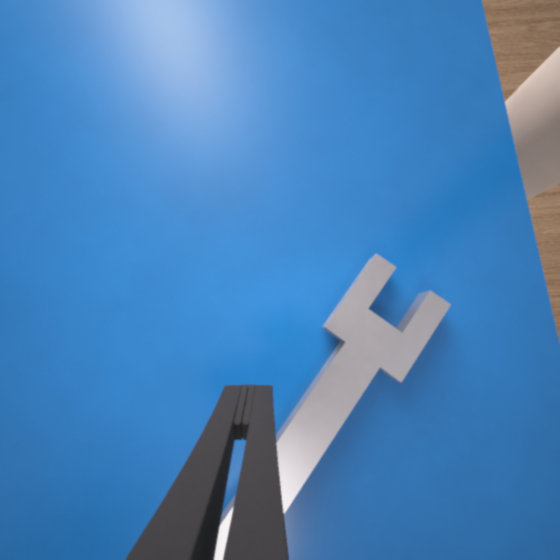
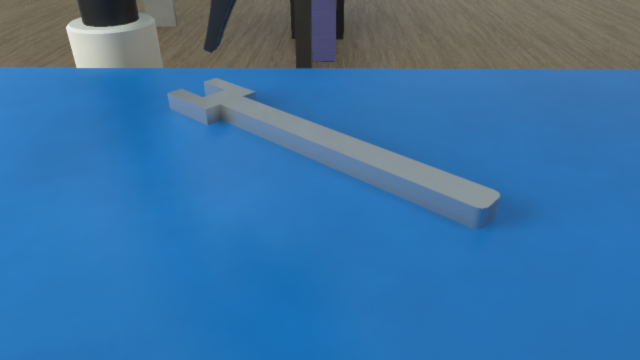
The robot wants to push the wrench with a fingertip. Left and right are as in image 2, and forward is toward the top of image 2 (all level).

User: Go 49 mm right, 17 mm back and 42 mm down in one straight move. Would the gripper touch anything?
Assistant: No
